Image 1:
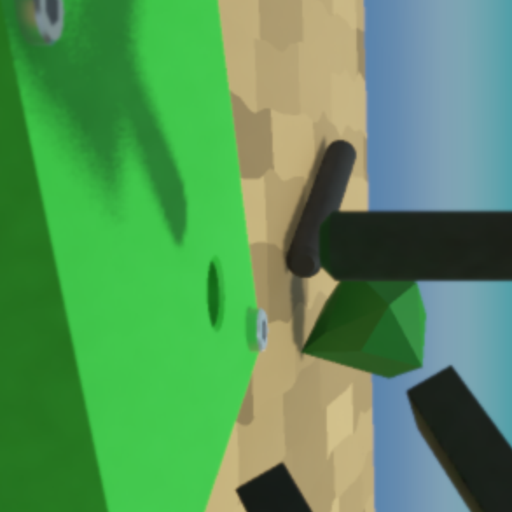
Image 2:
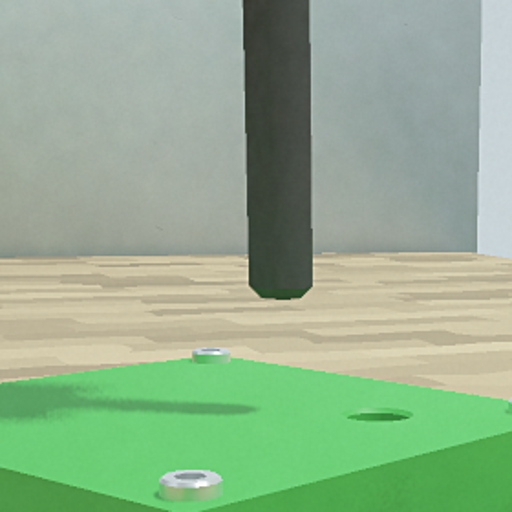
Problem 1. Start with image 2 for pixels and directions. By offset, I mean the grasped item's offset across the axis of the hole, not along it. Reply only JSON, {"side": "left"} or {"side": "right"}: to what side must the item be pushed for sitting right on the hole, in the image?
{"side": "right"}
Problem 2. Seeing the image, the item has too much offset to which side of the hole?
The left
